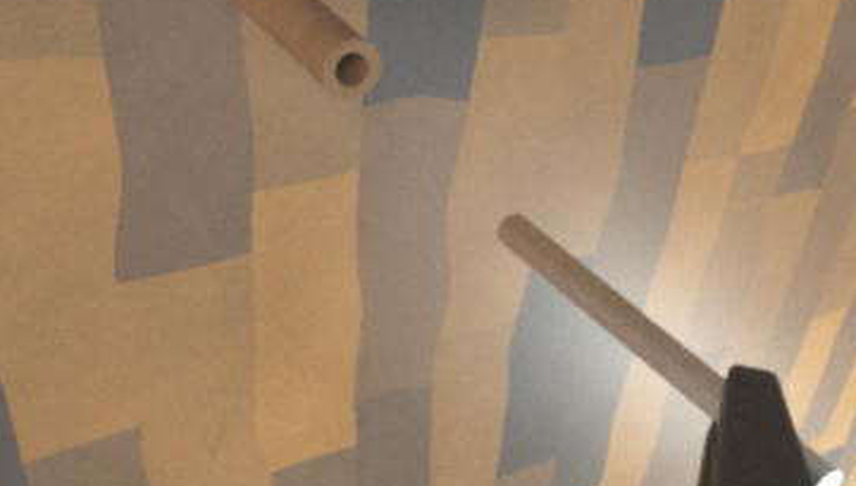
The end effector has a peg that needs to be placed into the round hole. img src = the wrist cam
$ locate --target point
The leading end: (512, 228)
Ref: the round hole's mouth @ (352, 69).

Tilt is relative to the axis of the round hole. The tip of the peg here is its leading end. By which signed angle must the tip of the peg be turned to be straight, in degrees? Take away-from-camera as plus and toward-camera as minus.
-2°

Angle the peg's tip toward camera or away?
toward

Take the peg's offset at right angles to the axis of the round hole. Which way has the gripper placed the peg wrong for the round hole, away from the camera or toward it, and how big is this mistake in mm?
Away from the camera, 3.5 mm.

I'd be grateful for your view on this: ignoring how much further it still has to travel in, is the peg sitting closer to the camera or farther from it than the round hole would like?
farther

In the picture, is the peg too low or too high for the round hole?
It's too low in the picture.

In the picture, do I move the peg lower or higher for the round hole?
Move it higher in the picture.

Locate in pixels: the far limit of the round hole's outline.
(364, 80)

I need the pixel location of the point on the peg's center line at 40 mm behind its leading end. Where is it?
(694, 379)

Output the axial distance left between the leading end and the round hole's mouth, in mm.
42.3 mm

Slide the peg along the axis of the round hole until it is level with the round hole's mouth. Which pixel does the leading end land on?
(359, 90)
